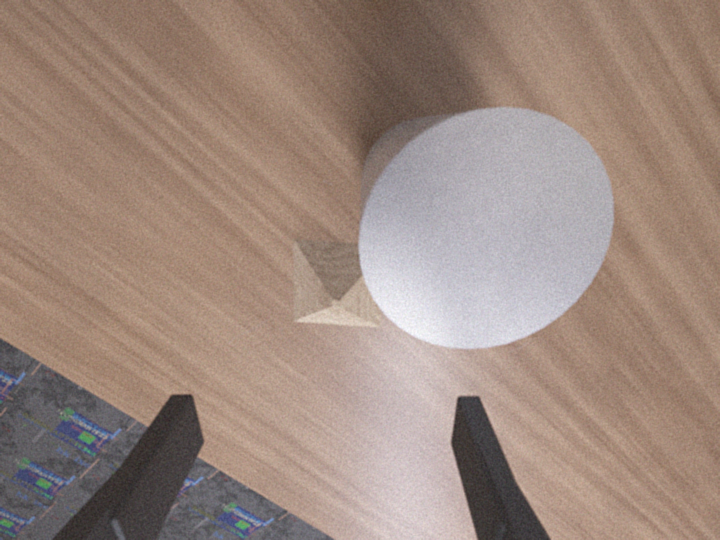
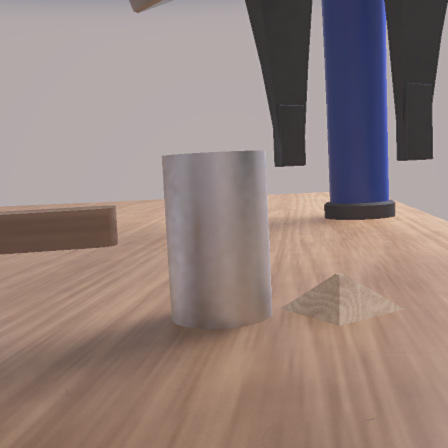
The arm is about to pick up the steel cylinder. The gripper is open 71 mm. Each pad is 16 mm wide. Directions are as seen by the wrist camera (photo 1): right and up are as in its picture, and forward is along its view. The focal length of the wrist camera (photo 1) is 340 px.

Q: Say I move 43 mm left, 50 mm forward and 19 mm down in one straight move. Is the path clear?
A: Yes.
